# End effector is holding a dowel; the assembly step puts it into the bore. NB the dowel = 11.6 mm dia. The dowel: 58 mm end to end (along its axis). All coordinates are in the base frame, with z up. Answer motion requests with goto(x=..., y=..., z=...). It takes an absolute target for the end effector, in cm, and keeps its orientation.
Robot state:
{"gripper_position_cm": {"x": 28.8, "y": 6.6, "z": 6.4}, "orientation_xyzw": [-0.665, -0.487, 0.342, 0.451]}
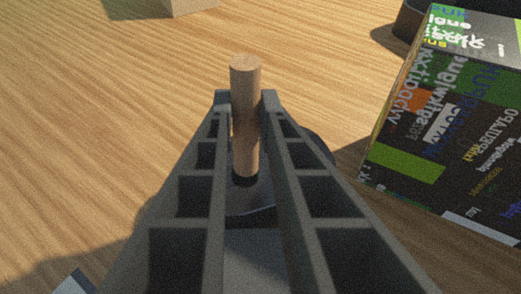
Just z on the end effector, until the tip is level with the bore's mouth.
goto(x=28.8, y=6.6, z=6.1)
